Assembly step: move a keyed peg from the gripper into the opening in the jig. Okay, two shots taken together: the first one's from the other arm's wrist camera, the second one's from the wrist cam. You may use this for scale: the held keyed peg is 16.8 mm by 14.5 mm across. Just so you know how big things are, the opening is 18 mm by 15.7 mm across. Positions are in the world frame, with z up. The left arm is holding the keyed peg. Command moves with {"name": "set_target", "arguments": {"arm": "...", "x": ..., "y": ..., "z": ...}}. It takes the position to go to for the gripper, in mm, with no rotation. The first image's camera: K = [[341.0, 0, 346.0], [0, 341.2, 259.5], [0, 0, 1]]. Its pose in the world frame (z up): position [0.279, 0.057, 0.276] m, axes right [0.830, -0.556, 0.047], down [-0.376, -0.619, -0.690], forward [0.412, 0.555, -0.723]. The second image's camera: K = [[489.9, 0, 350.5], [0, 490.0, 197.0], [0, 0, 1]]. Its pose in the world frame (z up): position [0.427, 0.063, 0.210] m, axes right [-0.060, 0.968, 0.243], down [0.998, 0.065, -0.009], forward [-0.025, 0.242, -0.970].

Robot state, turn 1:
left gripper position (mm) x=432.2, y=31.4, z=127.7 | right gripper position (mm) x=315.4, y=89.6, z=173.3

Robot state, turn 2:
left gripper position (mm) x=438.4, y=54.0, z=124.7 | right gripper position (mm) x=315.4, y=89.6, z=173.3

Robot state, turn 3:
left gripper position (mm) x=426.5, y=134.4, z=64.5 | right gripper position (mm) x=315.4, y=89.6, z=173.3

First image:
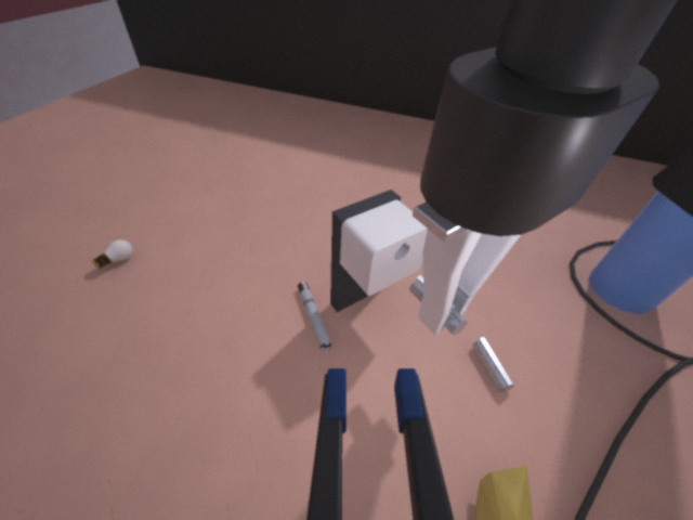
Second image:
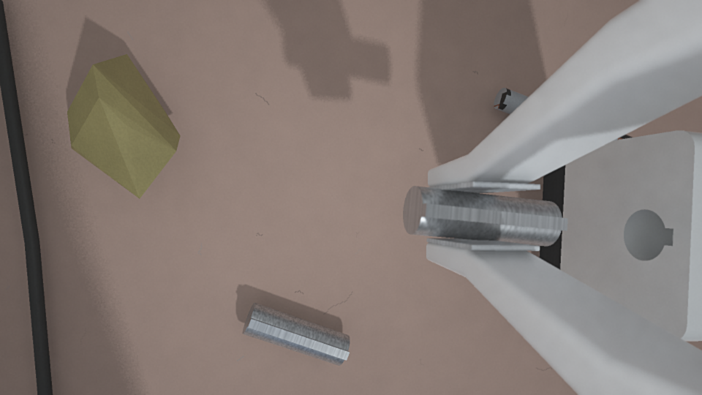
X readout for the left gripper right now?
426.5 mm

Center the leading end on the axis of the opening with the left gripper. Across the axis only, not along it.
{"name": "set_target", "arguments": {"arm": "left", "x": 428.2, "y": 134.4, "z": 79.1}}

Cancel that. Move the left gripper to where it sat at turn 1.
{"name": "set_target", "arguments": {"arm": "left", "x": 432.2, "y": 31.4, "z": 127.7}}
